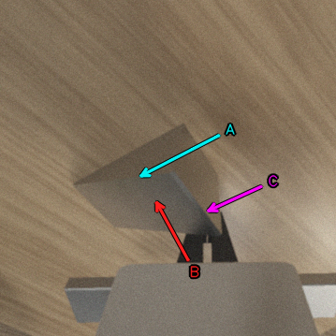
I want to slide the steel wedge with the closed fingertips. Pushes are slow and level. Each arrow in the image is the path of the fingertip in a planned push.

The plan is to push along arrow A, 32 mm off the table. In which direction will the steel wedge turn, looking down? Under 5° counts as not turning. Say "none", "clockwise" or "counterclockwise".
counterclockwise
